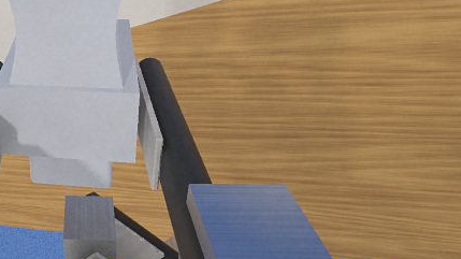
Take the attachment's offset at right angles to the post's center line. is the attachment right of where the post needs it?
no

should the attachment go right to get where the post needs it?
yes

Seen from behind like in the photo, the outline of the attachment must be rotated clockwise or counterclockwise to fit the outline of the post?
counterclockwise

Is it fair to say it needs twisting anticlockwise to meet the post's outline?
Yes

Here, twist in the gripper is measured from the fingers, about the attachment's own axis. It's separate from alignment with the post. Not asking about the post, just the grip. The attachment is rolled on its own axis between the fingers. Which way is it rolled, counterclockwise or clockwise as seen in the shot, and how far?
Clockwise, 5°

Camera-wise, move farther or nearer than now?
Nearer

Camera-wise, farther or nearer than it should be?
Farther
